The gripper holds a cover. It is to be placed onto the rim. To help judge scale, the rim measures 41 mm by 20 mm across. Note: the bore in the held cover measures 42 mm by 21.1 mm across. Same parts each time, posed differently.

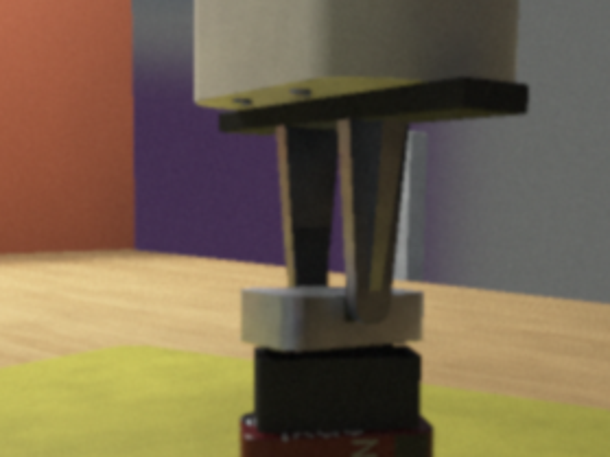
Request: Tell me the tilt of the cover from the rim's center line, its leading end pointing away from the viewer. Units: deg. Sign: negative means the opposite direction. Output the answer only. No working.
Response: -2
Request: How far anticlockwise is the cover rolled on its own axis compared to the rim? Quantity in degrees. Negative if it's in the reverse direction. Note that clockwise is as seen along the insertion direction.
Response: 30
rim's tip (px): [337, 351]
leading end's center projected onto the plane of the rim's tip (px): [334, 349]
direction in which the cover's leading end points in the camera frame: [-0.04, 0.99, 0.09]

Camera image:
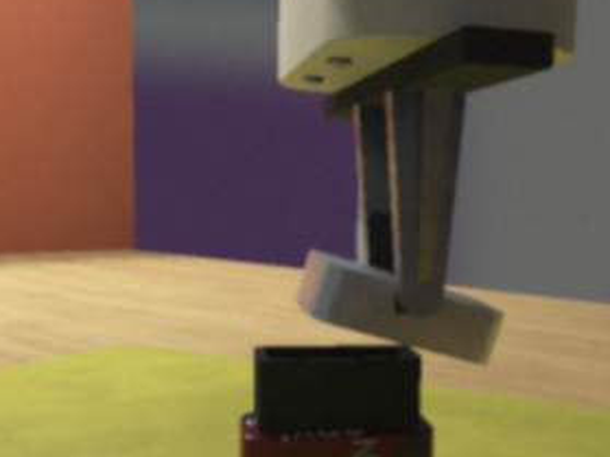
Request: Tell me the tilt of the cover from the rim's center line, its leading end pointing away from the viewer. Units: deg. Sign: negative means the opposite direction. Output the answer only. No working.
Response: -1
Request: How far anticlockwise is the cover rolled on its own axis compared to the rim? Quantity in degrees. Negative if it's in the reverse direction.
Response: 3
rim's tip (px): [337, 351]
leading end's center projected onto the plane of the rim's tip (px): [390, 365]
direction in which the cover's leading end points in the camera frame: [-0.31, 0.95, 0.09]

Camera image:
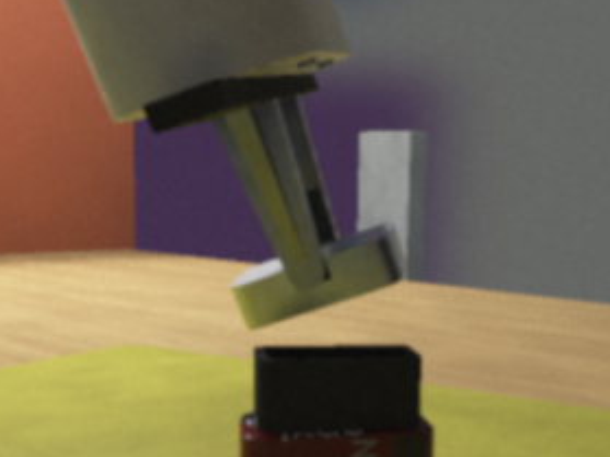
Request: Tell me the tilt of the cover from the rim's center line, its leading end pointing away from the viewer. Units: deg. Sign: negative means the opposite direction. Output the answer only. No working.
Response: 5
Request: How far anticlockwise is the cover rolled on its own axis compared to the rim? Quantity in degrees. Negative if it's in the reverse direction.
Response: -17
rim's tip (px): [337, 351]
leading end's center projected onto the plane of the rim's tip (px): [328, 336]
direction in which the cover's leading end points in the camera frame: [0.32, 0.91, 0.25]

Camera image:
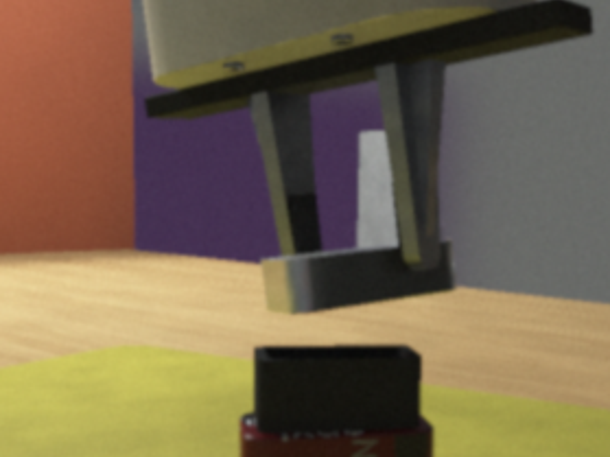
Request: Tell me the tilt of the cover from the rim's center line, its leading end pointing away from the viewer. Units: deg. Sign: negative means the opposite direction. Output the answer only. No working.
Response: -2
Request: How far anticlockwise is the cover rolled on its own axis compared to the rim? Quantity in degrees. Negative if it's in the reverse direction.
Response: 14
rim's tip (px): [337, 351]
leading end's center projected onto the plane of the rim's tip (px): [362, 351]
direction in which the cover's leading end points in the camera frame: [0.10, 0.99, 0.11]

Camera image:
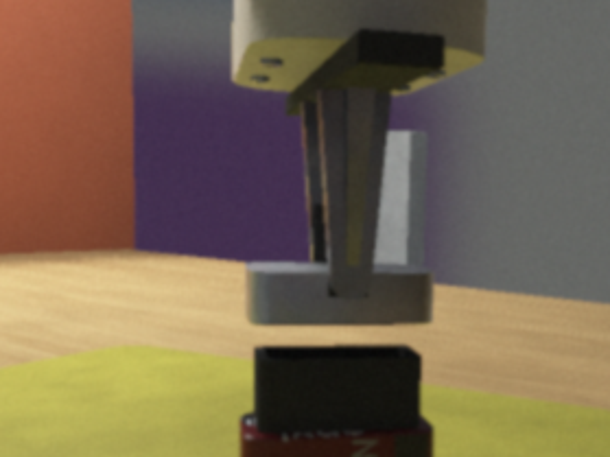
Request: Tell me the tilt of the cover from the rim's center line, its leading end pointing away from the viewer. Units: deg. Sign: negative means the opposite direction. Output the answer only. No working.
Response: 0
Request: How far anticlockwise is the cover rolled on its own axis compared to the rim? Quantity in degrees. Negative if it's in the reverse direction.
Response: 0
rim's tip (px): [337, 351]
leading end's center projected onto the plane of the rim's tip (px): [337, 351]
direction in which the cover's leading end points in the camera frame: [-0.03, 0.99, 0.14]

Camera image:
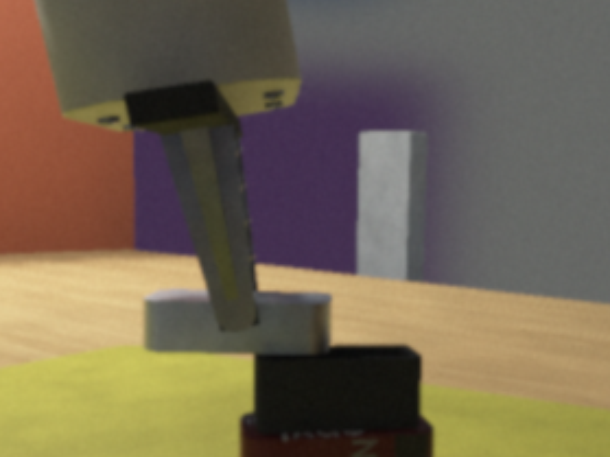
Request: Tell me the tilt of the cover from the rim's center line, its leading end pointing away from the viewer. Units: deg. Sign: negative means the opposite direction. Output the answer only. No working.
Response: 0
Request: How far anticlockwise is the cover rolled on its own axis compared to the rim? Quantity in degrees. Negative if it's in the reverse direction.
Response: -11
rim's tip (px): [337, 351]
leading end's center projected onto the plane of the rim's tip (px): [241, 346]
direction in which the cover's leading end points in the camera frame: [-0.03, 0.99, 0.14]

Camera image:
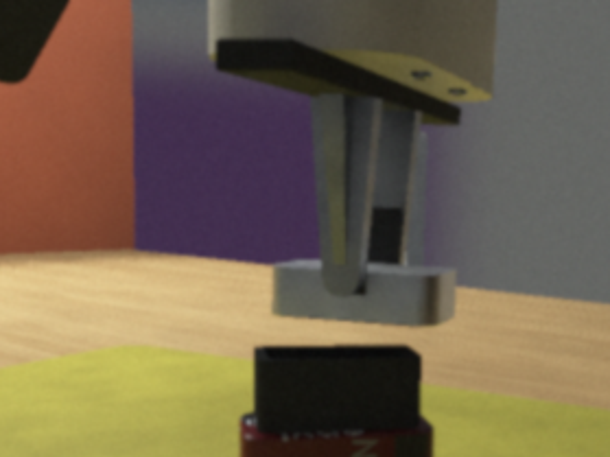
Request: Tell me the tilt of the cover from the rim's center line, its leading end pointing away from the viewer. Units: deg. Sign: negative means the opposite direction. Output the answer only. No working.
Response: 0
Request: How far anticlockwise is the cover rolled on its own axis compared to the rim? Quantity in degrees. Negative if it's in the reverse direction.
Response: -31
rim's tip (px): [337, 351]
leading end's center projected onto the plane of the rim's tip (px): [363, 345]
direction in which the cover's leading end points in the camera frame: [-0.03, 0.99, 0.14]

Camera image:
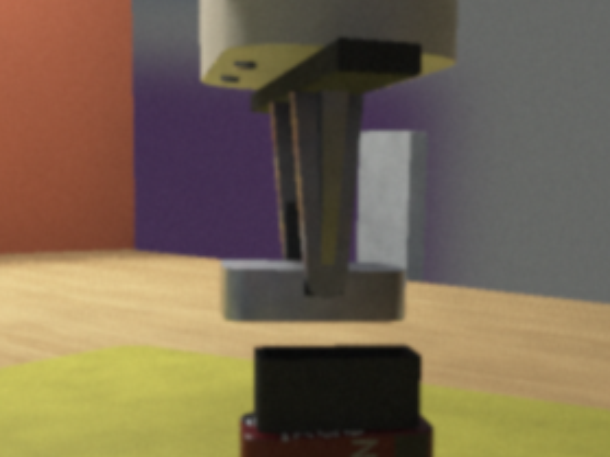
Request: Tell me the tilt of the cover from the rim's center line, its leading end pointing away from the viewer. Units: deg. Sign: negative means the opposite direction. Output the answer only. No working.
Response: 0
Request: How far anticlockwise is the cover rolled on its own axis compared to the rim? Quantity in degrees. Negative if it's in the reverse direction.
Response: 2
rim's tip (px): [337, 351]
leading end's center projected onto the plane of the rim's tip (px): [311, 348]
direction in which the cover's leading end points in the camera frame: [-0.04, 0.99, 0.13]
